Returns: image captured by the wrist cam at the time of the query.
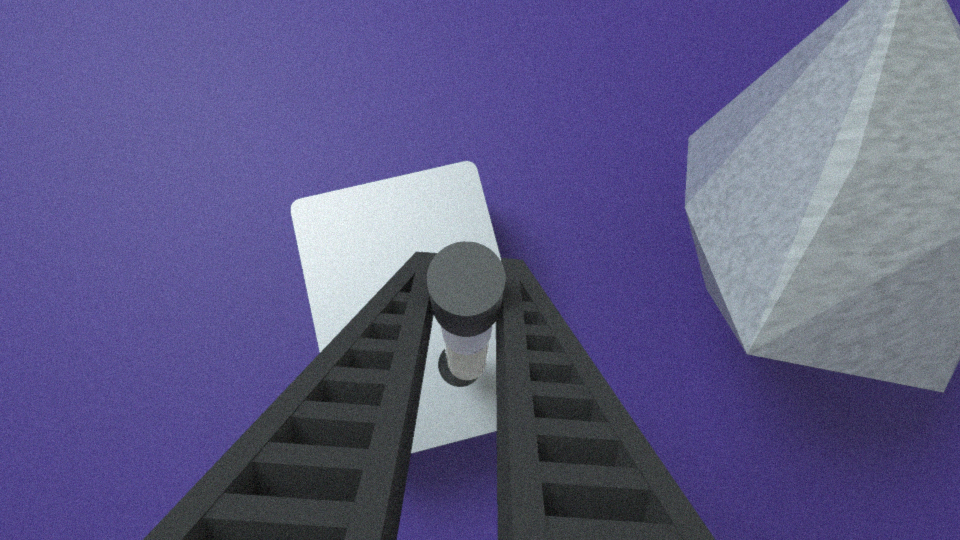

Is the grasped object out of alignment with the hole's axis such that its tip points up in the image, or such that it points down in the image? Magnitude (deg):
down, 8 degrees

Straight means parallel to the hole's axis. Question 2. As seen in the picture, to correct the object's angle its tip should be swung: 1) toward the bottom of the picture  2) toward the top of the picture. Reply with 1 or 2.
2

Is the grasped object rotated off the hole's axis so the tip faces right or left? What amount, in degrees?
right, 1 degree

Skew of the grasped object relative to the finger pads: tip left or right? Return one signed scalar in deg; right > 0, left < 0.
1

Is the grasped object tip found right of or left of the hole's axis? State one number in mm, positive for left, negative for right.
-2

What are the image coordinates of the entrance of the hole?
(460, 364)

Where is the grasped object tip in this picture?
(467, 361)

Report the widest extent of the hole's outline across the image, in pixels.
45 px

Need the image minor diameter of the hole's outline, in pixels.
44 px

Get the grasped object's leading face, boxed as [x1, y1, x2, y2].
[449, 343, 484, 378]

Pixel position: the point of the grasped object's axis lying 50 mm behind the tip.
(466, 298)

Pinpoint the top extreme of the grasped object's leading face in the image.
(467, 343)

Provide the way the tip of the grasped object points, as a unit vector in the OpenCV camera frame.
[-0.02, 0.32, 0.95]

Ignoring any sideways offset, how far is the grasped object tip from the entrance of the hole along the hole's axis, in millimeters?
Unclear from nearly end-on: probably 4 to 20 mm. A side view would settle it.

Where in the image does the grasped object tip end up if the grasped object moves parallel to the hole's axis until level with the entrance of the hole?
(466, 362)

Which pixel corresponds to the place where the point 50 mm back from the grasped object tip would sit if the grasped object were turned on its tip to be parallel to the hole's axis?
(471, 344)
